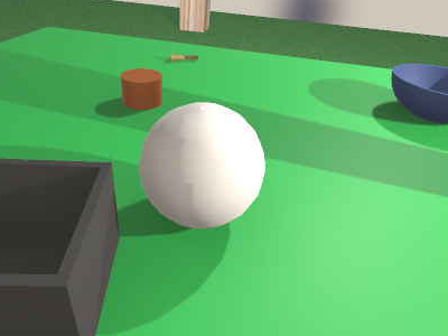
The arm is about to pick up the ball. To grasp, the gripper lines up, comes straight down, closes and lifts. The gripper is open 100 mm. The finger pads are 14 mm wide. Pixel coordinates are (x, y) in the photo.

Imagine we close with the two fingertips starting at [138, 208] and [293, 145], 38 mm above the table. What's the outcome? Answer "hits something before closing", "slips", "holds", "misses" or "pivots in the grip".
holds
